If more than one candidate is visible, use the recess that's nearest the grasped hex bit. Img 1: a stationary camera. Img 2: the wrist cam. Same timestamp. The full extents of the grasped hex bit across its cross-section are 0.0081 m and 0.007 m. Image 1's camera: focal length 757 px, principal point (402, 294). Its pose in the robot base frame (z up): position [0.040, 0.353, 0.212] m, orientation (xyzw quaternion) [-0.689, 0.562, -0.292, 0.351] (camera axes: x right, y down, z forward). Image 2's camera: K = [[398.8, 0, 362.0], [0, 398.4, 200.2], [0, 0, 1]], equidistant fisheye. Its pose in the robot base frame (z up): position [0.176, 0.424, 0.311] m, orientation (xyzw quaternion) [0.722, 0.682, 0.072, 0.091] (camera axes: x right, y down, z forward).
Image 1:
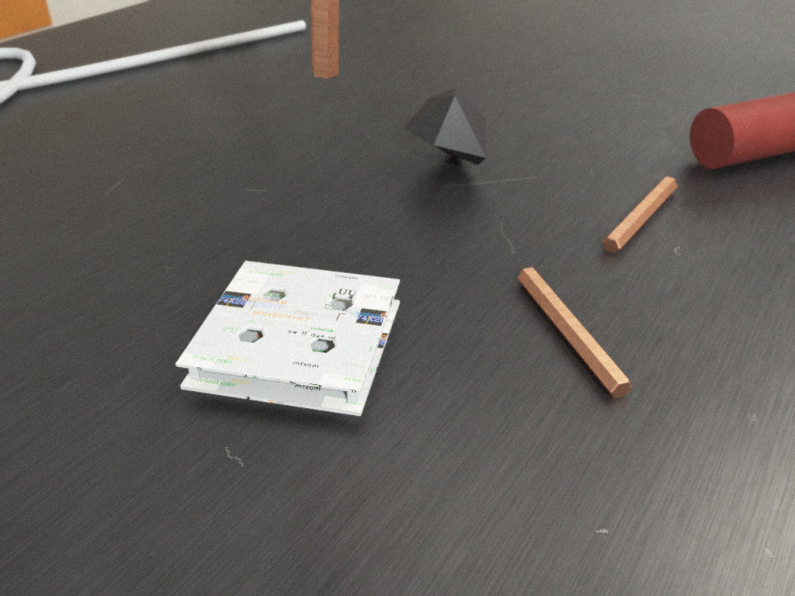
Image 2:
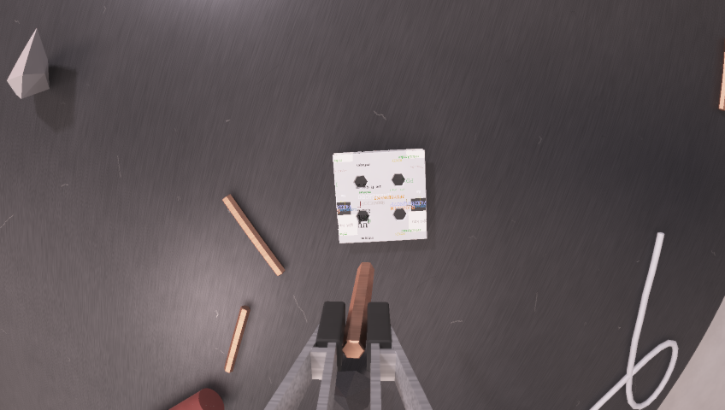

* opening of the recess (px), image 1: (341, 302)
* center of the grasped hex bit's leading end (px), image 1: (325, 74)
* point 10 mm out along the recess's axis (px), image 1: (340, 278)
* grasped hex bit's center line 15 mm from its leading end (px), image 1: (325, 22)
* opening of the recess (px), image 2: (363, 216)
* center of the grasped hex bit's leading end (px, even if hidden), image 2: (366, 268)
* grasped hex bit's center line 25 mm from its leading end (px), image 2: (362, 291)
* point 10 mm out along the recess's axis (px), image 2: (362, 220)
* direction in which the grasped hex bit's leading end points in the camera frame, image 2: [0.07, -0.23, 0.97]
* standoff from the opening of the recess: 80 mm
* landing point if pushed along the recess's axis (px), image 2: (367, 222)
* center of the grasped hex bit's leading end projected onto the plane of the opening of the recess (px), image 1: (336, 294)
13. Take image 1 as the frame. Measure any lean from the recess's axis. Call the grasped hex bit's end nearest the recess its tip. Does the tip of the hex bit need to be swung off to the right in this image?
Yes.
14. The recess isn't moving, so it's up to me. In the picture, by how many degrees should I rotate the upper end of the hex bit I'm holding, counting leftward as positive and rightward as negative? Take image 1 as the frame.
3°
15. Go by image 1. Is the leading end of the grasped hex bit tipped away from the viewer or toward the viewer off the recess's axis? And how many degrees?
away, 1°
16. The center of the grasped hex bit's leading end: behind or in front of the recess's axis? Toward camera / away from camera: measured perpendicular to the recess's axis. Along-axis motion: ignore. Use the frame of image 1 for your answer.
behind
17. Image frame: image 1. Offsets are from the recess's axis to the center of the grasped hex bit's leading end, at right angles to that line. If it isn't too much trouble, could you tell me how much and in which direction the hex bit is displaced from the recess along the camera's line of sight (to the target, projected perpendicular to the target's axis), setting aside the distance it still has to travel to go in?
5 mm away from the camera
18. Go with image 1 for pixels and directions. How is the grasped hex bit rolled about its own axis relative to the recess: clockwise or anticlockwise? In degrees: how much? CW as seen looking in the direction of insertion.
clockwise, 4°
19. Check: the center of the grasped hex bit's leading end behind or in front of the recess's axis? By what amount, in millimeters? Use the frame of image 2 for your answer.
behind, 4 mm
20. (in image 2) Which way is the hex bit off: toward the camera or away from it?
Away from the camera, 4 mm.
